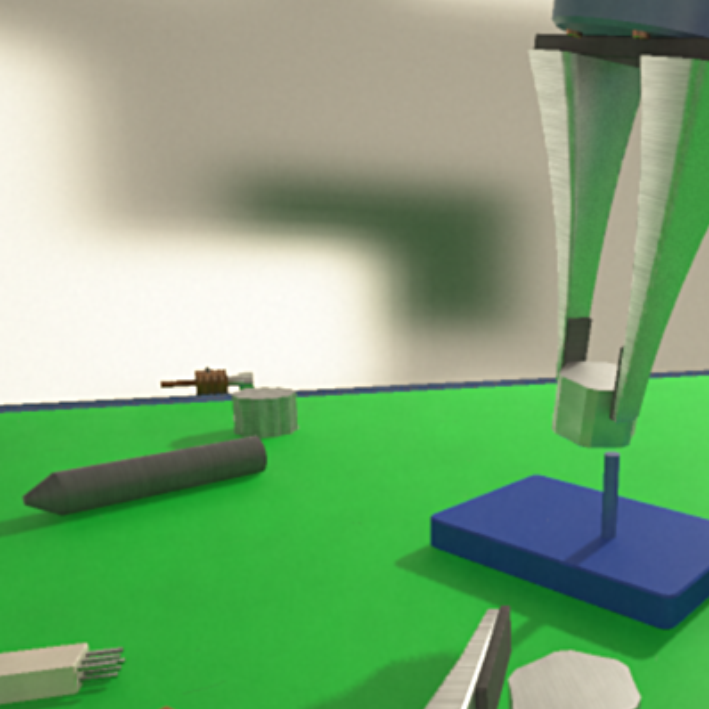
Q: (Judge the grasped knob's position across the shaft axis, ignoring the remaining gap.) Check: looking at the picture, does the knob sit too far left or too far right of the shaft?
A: Too far left
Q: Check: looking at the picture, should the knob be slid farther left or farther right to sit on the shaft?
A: Farther right
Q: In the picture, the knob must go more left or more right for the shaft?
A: More right
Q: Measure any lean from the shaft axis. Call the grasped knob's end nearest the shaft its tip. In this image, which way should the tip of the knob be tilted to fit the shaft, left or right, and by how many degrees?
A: Right, 6 degrees
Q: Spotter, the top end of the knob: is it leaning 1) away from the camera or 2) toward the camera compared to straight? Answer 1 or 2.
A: 2
